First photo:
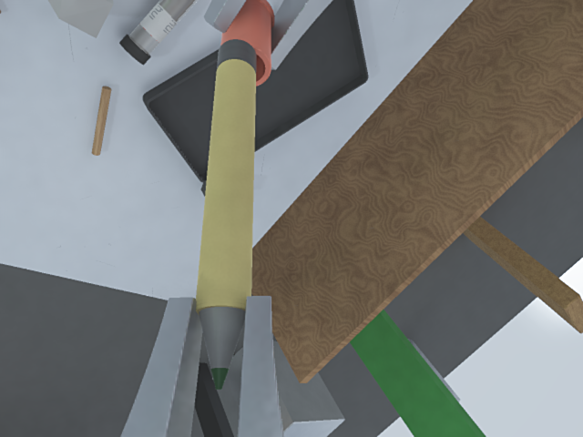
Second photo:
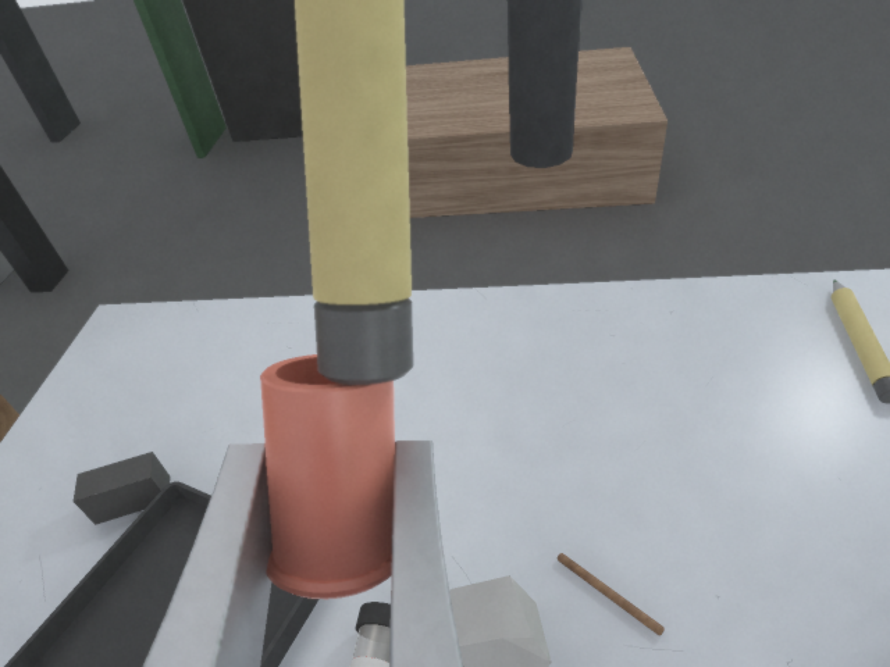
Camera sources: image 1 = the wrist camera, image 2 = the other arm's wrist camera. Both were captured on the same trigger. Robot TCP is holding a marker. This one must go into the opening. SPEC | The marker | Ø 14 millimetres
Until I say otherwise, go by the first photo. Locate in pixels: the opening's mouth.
(245, 67)
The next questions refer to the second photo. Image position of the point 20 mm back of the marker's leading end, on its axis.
(360, 236)
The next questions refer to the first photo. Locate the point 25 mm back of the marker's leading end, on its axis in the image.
(234, 103)
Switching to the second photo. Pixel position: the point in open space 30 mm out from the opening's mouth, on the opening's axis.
(318, 165)
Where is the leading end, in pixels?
(366, 372)
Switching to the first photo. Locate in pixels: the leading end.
(237, 54)
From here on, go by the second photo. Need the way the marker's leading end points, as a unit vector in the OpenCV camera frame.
[0.01, 0.98, 0.22]
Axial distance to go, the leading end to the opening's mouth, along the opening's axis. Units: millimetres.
0.3 mm
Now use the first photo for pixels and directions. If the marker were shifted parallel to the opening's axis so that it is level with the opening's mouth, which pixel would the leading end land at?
(237, 53)
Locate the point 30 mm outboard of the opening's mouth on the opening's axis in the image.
(242, 126)
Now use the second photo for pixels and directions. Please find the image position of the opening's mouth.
(327, 369)
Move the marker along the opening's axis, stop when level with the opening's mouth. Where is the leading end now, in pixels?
(366, 374)
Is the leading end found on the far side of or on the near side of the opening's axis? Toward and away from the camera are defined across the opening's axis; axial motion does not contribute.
Near side
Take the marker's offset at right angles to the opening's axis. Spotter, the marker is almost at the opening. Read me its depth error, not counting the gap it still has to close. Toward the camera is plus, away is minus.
+3.8 mm
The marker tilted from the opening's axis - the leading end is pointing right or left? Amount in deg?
Right, 1°
